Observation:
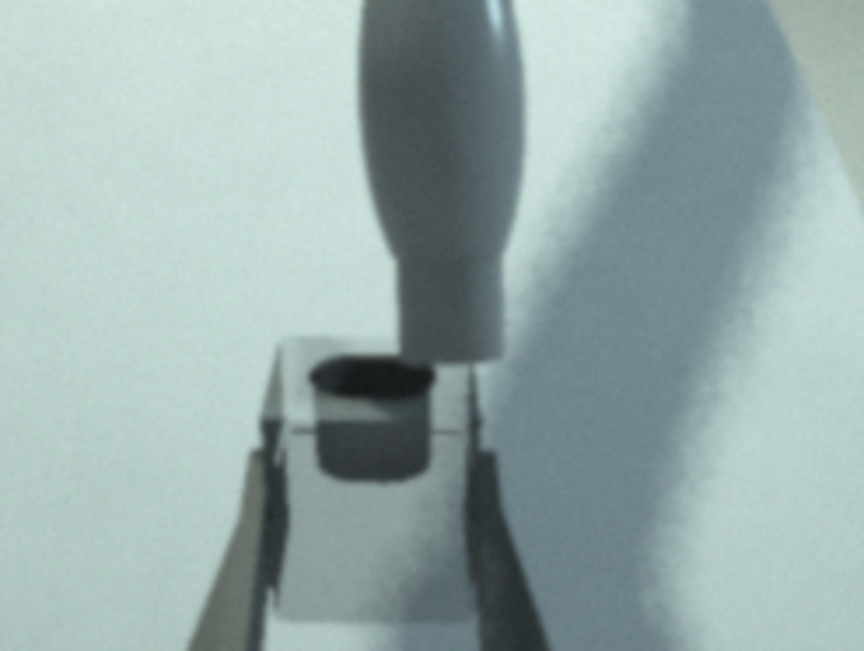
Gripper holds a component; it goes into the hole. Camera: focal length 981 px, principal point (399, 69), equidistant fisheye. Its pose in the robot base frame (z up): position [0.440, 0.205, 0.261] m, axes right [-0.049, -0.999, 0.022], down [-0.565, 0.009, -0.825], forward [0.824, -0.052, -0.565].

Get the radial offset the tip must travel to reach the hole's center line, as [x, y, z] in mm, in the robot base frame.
[3.2, 9.5, -1.4]
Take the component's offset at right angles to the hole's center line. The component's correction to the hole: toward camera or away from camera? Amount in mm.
Away from camera, 2.8 mm.
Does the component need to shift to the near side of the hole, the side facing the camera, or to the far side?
far
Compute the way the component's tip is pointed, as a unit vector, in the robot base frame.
[-0.68, -0.02, -0.73]
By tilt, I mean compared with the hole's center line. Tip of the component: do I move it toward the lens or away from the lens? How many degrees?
Away from the lens, 18°
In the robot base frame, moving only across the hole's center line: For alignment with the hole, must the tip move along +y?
yes
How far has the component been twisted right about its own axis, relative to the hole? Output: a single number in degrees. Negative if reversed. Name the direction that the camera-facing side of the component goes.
-7
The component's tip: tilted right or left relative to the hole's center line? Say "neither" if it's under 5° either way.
neither
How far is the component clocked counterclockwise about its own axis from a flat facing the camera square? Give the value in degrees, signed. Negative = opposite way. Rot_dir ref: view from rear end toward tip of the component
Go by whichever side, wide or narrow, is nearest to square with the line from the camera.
-5
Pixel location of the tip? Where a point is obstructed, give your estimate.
(452, 359)
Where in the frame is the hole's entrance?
(372, 375)
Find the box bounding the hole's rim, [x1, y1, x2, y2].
[312, 354, 432, 398]
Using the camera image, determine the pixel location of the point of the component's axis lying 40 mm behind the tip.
(438, 27)
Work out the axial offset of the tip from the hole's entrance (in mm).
3.8 mm
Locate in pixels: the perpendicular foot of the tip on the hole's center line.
(372, 348)
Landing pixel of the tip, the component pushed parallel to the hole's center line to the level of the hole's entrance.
(452, 386)
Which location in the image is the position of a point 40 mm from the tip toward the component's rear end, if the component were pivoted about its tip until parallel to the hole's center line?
(457, 24)
